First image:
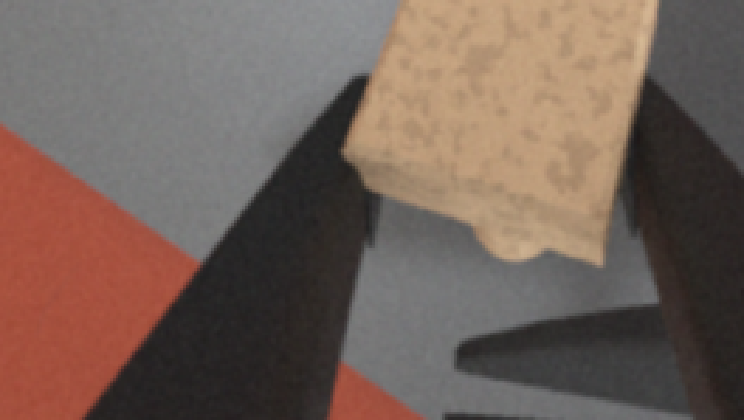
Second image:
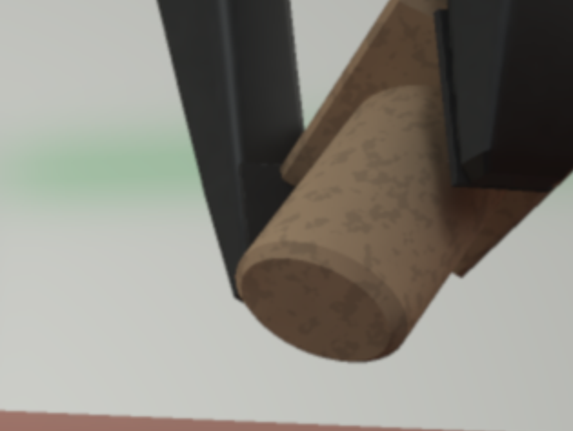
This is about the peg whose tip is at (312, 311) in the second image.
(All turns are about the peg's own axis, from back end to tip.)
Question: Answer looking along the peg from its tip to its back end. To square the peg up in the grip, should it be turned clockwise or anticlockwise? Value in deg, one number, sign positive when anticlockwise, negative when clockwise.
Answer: -19.4
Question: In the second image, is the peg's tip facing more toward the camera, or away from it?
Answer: Toward
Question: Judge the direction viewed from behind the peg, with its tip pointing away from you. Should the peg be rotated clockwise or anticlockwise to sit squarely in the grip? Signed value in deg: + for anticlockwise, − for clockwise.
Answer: +19.4
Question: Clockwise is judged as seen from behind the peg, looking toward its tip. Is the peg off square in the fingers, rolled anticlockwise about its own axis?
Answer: No
